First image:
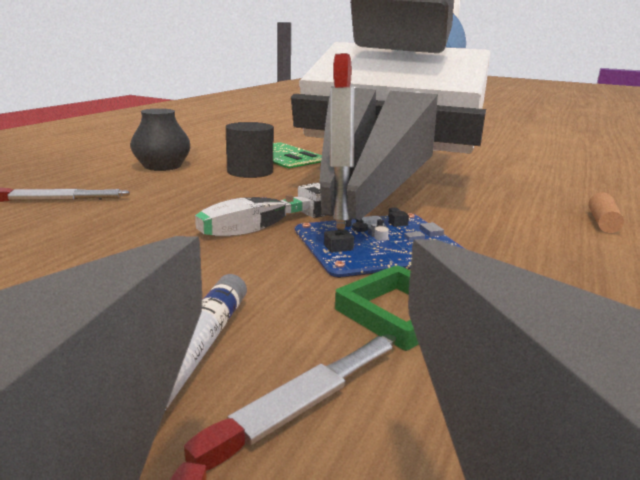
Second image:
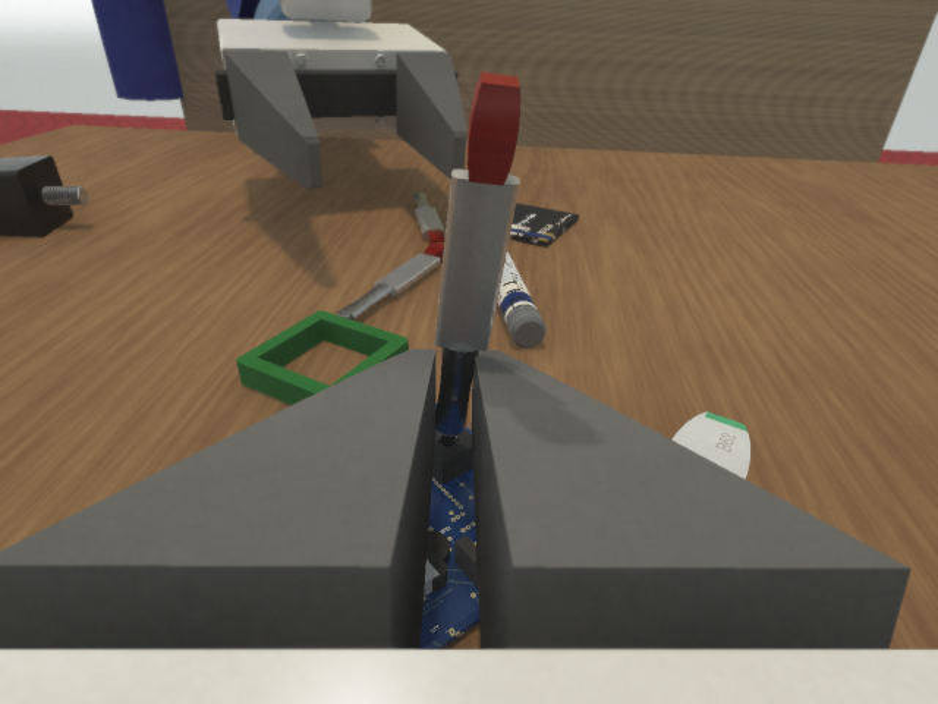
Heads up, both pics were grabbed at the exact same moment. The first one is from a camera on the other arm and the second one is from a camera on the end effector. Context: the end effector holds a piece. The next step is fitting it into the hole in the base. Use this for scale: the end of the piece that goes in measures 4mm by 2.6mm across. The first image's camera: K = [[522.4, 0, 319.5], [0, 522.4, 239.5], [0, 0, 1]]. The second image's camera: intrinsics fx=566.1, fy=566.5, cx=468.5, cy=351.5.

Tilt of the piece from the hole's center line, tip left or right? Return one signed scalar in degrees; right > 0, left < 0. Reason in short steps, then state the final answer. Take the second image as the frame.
Tip at [447, 442]
50 mm back along its center line: [477, 235]
If it were straight, that would be at [448, 213]
The difference has a component of 28.3 px right
At about 6.21 px/mm, that's 28.3 / 6.21 = 4.6 mm
Its rear end leans asin(4.6 / 50) = 5° that way, so its tip points left
So: -5
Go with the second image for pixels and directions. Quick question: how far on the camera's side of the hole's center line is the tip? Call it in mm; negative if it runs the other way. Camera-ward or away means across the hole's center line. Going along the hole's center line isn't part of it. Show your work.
The second image: tip at [447, 442], hole at [449, 440]
The first image: tip at [341, 231], hole at [339, 233]
Let g be the gap along the axis, d the offset away from the second image's camera, and s the offset to the right in the second image
s ≈ -0.5 mm
In the second image it looks -0.5 mm out along the axis: 0.75 g + 0.66 d = -0.5
In the first image it looks 1.3 mm out along the axis: 0.93 g - 0.37 d + 0.1 s = 1.3
Solving: g = 0.8 mm, d = -1.7 mm
So: +1.7
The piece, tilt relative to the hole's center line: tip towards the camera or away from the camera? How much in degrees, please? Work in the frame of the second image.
away, 9°
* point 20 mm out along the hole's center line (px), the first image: [341, 189]
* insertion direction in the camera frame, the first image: [-0.04, 0.92, 0.39]
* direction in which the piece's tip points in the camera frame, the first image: [0.00, 0.98, 0.22]
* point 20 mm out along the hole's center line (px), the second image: [449, 363]
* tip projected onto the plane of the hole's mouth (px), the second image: [447, 445]
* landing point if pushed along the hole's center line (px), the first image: [341, 232]
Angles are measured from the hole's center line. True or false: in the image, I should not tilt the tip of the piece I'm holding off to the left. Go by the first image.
False
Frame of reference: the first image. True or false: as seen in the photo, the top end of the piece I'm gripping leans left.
True
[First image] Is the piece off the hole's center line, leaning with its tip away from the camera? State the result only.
no
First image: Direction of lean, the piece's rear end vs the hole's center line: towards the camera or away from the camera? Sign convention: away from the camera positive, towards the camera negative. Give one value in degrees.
+10
